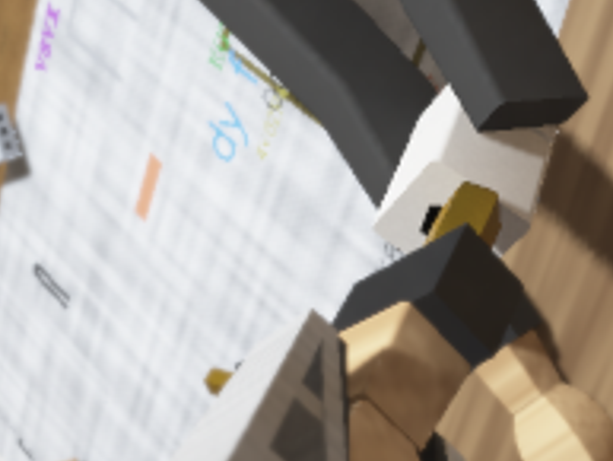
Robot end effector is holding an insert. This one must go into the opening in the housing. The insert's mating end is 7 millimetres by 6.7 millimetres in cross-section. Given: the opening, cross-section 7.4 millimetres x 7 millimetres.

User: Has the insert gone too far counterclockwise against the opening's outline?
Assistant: No
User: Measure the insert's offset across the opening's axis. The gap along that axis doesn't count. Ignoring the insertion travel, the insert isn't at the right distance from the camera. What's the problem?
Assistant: It's too close to the camera.
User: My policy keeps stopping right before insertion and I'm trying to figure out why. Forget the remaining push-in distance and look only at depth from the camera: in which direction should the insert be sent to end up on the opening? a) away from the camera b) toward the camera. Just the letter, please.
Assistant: a
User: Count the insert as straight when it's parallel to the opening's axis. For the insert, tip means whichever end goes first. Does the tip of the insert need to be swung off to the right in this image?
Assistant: No.
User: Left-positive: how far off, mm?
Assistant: -2.1 mm
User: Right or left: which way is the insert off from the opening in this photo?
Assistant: It's off to the right.
